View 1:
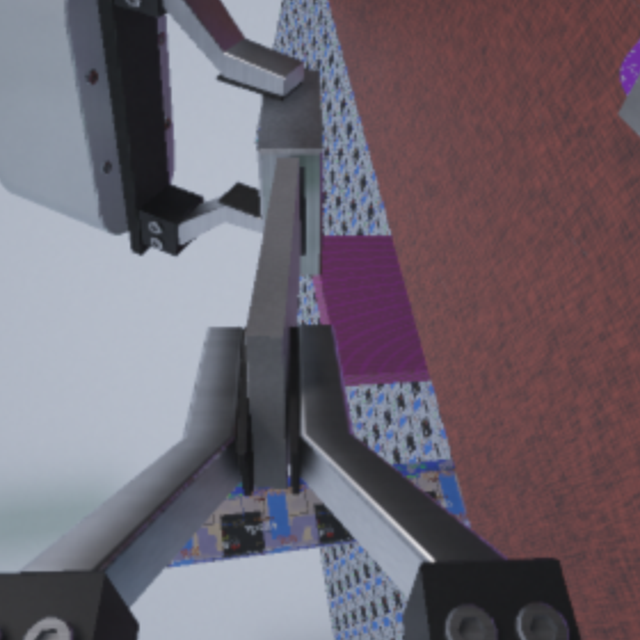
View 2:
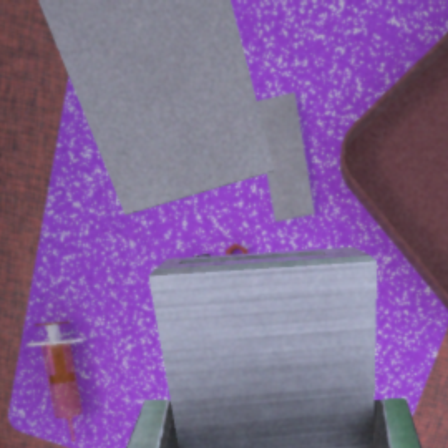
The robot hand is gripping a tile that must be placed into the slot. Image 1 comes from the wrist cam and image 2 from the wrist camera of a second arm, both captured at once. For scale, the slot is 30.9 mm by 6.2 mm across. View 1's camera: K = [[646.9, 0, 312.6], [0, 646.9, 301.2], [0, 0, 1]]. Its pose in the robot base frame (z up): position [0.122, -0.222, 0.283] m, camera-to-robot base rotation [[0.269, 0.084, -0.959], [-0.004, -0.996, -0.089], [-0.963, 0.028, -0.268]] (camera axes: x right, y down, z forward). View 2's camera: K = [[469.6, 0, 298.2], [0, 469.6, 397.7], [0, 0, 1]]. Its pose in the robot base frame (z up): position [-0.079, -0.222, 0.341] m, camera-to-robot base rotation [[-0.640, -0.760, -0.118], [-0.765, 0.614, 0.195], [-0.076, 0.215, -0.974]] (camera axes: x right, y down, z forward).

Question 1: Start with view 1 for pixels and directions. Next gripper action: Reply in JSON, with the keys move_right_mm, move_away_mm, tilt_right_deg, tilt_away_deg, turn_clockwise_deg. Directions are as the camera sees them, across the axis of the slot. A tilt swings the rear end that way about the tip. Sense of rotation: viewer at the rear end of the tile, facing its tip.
{"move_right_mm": 1.6, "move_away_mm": 9.1, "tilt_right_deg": 2, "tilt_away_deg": 12, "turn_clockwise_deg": 0}
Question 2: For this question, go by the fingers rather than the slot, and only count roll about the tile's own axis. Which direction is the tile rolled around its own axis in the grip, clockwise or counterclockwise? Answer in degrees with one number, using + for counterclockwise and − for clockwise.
0
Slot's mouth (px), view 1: (295, 213)
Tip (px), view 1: (289, 212)
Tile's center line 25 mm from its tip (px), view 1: (285, 253)
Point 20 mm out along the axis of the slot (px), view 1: (294, 256)
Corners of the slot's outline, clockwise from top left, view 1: (282, 166), (305, 166), (306, 255), (286, 255)
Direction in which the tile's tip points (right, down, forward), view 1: [0.01, -0.50, 0.87]
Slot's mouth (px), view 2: (252, 257)
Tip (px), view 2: (201, 192)
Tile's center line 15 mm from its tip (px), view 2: (172, 107)
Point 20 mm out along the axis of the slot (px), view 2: (243, 152)
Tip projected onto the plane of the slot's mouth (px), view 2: (209, 260)
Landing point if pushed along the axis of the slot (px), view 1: (290, 186)
